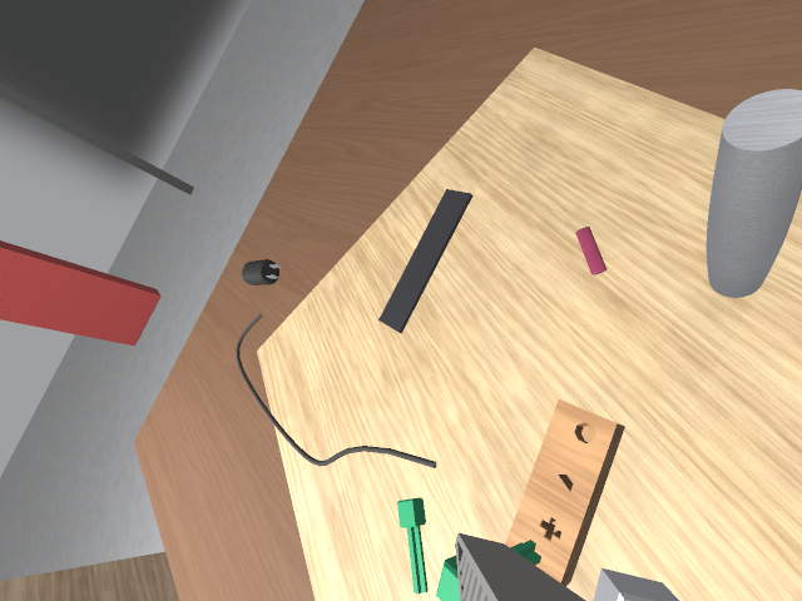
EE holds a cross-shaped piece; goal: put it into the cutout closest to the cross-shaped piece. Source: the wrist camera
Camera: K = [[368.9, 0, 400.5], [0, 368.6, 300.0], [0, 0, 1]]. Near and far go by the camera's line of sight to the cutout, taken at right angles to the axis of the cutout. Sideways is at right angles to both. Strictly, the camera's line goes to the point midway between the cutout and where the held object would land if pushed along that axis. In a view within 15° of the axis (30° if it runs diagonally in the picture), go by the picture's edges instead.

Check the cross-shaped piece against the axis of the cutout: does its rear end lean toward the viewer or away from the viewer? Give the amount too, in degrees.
12.6 degrees away
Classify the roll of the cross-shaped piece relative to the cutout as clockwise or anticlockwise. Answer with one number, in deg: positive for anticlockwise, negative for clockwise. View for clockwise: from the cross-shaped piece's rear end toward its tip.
+2.9
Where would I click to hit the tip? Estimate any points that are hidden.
[531, 552]
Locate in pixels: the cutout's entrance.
[550, 528]
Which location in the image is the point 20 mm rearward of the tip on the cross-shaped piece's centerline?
[502, 566]
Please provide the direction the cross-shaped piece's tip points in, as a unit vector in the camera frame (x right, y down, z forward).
[0.74, 0.18, 0.65]
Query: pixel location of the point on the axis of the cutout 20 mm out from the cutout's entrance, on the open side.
[537, 535]
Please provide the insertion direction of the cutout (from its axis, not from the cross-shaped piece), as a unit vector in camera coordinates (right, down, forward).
[0.59, 0.31, 0.74]
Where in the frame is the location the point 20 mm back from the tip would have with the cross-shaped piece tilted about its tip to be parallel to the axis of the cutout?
[512, 562]
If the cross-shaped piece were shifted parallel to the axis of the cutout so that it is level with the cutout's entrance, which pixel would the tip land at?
[553, 539]
